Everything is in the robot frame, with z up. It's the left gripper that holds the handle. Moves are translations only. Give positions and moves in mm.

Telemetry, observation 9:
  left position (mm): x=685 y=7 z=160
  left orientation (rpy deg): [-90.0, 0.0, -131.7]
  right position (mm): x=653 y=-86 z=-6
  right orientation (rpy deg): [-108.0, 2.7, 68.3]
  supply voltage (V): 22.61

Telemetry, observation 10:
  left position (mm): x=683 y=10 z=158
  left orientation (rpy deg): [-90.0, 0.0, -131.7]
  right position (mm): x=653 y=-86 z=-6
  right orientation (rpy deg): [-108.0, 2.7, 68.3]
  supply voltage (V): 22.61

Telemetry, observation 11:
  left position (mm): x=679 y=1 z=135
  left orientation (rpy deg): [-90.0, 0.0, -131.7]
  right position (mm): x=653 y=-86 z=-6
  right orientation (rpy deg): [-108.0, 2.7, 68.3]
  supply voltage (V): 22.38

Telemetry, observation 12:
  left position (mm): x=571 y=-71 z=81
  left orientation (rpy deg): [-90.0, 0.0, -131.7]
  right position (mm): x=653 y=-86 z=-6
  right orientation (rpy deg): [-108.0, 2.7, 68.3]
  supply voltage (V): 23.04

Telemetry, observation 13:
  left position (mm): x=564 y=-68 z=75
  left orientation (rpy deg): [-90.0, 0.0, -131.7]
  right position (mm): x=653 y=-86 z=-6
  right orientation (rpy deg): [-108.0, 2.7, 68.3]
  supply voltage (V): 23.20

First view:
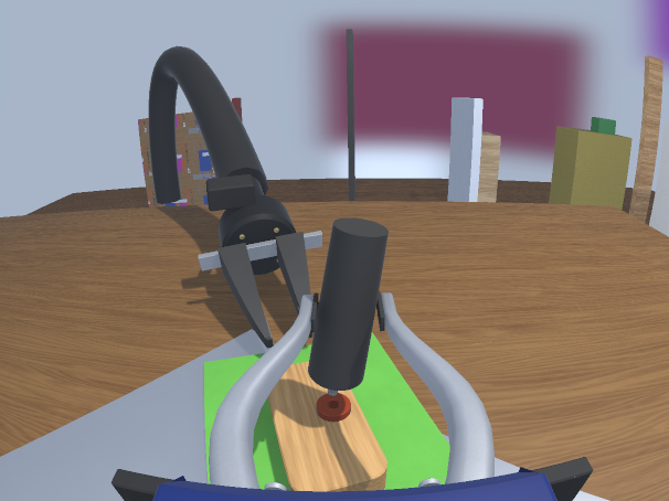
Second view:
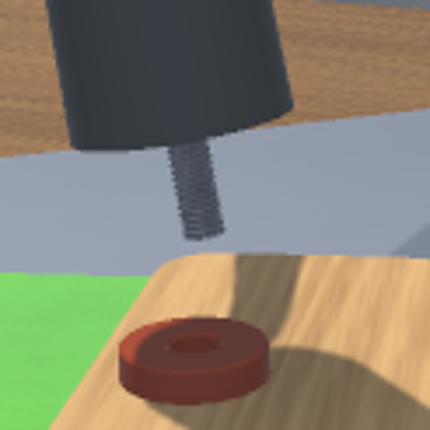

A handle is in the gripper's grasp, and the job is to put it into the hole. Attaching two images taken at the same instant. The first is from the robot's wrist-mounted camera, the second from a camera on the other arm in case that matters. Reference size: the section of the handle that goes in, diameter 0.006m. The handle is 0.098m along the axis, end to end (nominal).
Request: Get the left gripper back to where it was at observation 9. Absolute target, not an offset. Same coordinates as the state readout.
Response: x=685 y=7 z=160

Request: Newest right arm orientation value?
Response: [-108.0, 2.7, 68.3]
